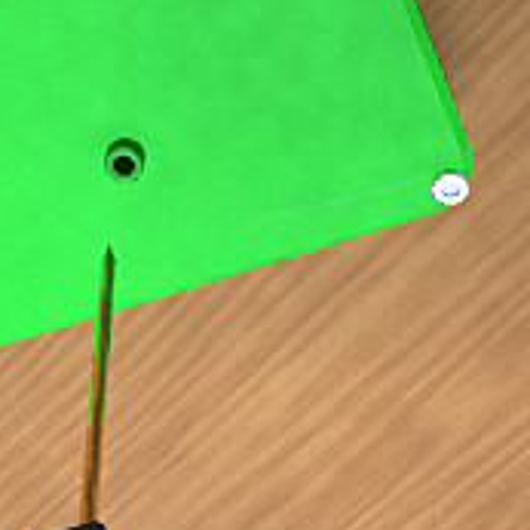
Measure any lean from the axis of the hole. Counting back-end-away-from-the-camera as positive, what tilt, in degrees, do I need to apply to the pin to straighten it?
-10 degrees
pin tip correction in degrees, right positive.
5
